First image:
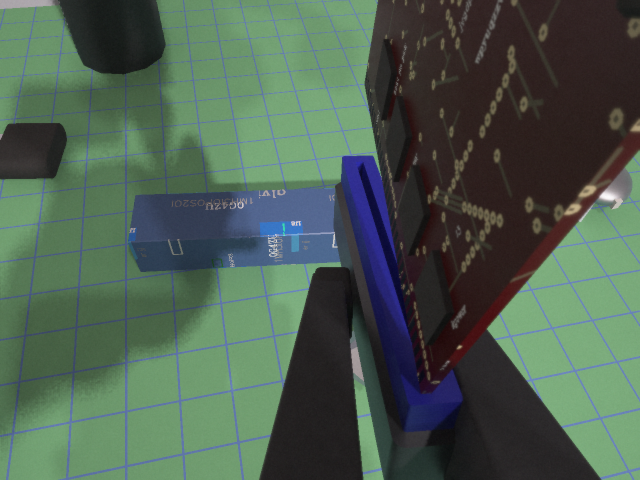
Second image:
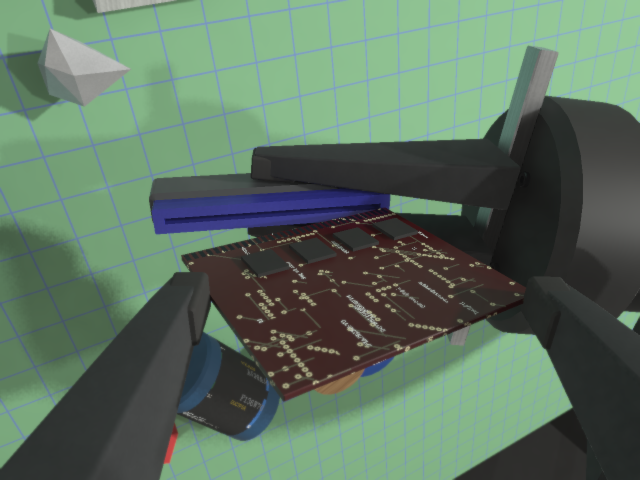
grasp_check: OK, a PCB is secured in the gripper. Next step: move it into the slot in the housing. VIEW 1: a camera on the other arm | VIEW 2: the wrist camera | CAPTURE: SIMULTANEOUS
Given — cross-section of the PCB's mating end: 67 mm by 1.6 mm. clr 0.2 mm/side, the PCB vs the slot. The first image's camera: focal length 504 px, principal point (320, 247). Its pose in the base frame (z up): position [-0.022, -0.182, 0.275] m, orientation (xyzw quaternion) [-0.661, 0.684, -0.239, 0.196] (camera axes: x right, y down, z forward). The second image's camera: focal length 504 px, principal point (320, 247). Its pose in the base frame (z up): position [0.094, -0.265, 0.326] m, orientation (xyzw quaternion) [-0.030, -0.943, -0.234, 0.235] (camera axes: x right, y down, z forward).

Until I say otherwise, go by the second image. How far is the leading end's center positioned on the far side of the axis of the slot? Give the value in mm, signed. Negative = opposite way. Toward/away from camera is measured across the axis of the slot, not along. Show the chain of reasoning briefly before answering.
The second image: leading end at (293, 230), slot at (276, 213)
The first image: leading end at (391, 209), slot at (385, 244)
Let g be the gap along the axis, d the offset away from the second image's camera, and s the offset to the right in the second image
s ≈ 3.1 mm
In the second image it looks 6.3 mm out along the axis: 0.43 g + 0.9 d - 0.02 s = 6.3
In the first image it looks 6.5 mm out along the axis: 0.79 g - 0.33 d - 0.52 s = 6.5
Solving: g = 11.0 mm, d = 1.8 mm
Final answer: +1.8

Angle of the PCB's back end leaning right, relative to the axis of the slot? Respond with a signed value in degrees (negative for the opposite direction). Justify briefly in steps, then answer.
Leading end at (293, 230)
50 mm back along its center line: (402, 318)
If it were straight, that would be at (332, 337)
The difference has a component of 73.8 px right
At about 4.66 px/mm, that's 73.8 / 4.66 = 15.8 mm
Its back end leans asin(15.8 / 50) = 18° that way, so its leading end points left
Final answer: +18

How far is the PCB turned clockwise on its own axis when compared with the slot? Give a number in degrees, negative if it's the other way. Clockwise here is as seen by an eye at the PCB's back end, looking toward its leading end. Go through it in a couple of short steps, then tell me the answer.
Across its leading end, its midline runs from (185, 256) to (381, 210)
Matched to the slot, that would run from (186, 257) to (381, 209)
So it's rolled about 0°
Final answer: 0

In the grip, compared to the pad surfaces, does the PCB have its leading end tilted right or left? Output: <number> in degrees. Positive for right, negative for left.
-31
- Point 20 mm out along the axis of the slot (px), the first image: (397, 155)
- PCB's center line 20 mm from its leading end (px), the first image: (415, 128)
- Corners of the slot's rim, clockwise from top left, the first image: (356, 163), (363, 163), (435, 379), (423, 380)
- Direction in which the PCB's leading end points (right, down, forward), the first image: [-0.06, 0.53, 0.84]
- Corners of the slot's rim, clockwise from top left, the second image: (167, 218), (377, 203), (377, 209), (168, 224)
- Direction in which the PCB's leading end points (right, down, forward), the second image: [-0.52, -0.41, 0.75]
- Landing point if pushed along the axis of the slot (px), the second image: (287, 215)
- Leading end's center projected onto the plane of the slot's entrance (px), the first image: (385, 256)

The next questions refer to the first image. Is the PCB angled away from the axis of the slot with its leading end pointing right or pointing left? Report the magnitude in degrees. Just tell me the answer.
6° left

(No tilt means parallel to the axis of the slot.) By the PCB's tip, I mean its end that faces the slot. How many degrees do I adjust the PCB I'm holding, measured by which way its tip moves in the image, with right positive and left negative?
6°
